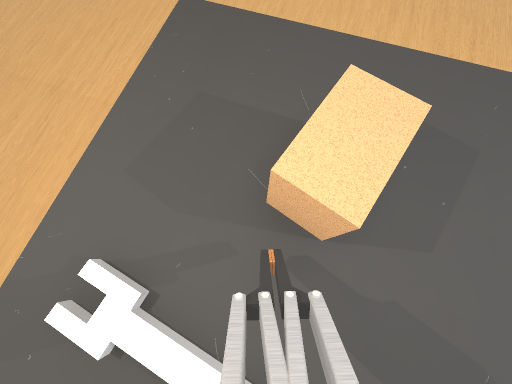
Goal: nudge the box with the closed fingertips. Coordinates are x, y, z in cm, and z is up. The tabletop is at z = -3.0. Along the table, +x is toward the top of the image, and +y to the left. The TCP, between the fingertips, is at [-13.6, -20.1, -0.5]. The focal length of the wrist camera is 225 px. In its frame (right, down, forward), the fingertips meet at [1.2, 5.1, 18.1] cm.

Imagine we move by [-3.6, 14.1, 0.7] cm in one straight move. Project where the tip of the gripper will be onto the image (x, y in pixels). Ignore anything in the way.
[80, 306]

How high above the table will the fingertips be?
3.2 cm

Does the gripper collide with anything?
No.
